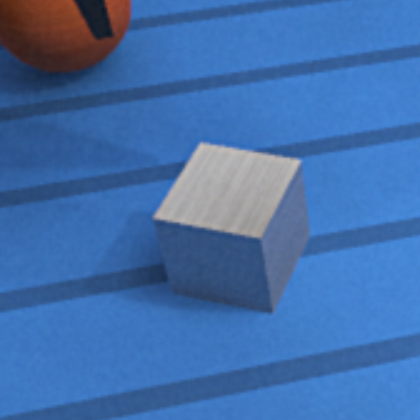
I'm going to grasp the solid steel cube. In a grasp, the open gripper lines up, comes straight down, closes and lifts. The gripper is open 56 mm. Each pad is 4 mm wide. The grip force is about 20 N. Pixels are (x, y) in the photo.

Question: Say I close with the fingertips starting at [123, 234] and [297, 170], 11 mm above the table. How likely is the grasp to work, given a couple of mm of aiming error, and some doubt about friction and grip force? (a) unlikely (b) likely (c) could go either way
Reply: a
